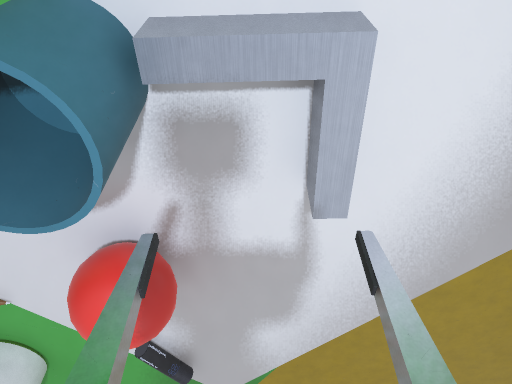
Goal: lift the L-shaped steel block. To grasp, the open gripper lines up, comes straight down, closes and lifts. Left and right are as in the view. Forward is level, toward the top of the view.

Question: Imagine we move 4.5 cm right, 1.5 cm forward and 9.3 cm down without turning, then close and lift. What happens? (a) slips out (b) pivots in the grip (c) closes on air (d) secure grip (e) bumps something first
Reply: d

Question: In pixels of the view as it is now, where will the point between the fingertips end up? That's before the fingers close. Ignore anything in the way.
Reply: (343, 84)

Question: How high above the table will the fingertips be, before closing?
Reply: 1.3 cm

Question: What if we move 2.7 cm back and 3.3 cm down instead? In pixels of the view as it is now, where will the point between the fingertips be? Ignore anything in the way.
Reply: (255, 225)

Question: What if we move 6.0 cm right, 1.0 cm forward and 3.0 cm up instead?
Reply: (481, 288)

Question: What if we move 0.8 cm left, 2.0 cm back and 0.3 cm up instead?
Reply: (234, 280)

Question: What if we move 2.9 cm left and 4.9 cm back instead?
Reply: (187, 318)

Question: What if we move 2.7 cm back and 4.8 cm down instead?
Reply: (256, 203)

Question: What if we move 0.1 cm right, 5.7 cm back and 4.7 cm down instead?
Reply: (258, 248)

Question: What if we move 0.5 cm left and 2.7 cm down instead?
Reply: (243, 187)

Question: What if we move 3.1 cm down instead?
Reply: (256, 181)
